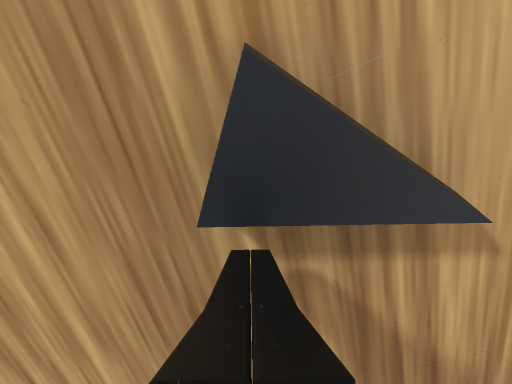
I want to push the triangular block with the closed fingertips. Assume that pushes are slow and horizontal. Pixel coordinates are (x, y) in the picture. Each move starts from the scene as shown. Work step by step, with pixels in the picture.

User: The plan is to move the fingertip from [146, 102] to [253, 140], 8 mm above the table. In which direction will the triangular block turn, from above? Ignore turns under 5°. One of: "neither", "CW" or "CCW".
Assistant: Center of mass: [311, 161]
Looking along the push, its line passes 1 mm right of the center of mass.
That leaves almost no lever to turn it.
Answer: neither

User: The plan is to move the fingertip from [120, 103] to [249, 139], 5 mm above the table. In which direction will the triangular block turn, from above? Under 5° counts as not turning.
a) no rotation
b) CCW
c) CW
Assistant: Center of mass: [311, 161]
The line of the push goes through the center of mass.
That leaves almost no lever to turn it.
Answer: a

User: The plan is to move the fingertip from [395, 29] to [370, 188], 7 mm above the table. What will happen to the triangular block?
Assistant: Center of mass: [311, 161]
Looking along the push, its line passes 21 mm left of the center of mass.
Pushing on the left turns it clockwise.
Answer: It slides, and turns clockwise by about 35° (seen from above).

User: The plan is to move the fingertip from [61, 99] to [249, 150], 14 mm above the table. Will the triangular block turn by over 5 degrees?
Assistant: Center of mass: [311, 161]
Looking along the push, its line passes 1 mm right of the center of mass.
That leaves almost no lever to turn it.
Answer: No.

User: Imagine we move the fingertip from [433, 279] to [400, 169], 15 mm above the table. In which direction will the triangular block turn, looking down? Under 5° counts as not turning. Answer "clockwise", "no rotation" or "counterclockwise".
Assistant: Center of mass: [311, 161]
Looking along the push, its line passes 23 mm right of the center of mass.
Pushing on the right turns it counterclockwise.
Answer: counterclockwise

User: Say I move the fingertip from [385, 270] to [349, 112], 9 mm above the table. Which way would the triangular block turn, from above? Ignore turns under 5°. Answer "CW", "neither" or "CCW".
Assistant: Center of mass: [311, 161]
Looking along the push, its line passes 14 mm right of the center of mass.
Pushing on the right turns it counterclockwise.
Answer: CCW
